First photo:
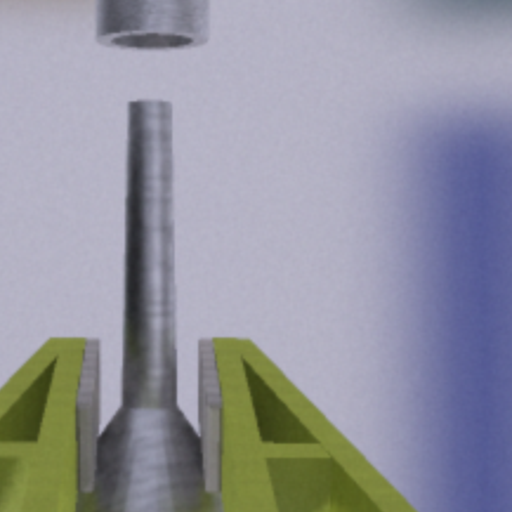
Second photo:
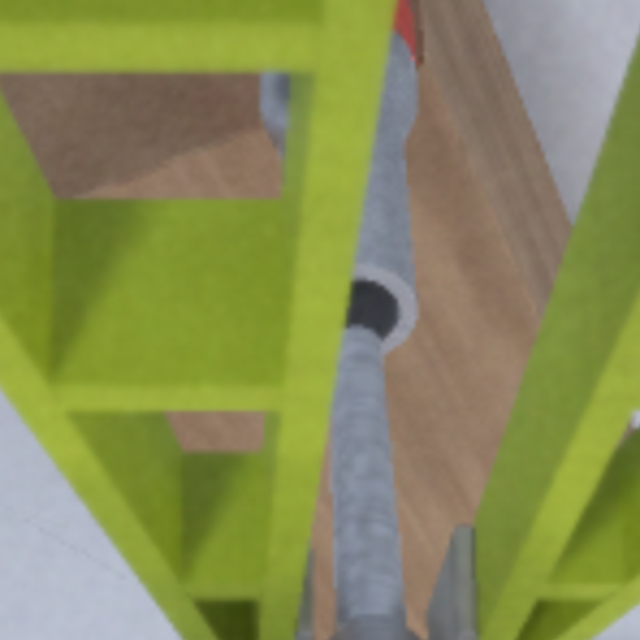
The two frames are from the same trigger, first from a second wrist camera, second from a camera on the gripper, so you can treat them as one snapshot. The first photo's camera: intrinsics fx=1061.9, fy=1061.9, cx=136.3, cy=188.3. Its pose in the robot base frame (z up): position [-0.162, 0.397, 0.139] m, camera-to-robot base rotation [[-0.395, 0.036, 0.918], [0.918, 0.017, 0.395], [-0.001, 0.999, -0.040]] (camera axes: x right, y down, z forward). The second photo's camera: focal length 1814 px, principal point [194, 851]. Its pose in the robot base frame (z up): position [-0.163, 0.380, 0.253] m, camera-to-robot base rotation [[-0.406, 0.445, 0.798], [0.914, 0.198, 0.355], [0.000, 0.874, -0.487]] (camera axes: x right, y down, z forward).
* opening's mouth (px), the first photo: [151, 41]
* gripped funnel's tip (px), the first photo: [149, 103]
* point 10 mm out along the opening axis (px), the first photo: [151, 125]
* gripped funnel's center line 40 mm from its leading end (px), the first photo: [149, 456]
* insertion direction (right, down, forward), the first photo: [0.00, -1.00, 0.04]
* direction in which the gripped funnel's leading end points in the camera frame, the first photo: [0.00, -1.00, 0.04]
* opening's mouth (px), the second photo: [351, 315]
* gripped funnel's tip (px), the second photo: [354, 346]
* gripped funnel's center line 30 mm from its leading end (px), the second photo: [369, 596]
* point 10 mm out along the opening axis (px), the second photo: [355, 390]
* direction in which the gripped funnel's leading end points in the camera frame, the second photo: [0.00, -0.87, 0.49]
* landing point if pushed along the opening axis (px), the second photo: [351, 288]
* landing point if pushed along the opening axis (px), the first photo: [149, 35]
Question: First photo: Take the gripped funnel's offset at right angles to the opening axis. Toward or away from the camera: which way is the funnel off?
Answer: Toward the camera
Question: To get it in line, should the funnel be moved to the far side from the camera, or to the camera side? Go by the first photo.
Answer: To the far side from the camera, 3.6 mm.
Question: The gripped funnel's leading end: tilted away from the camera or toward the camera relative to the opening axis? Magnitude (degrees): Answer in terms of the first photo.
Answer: 0 degrees
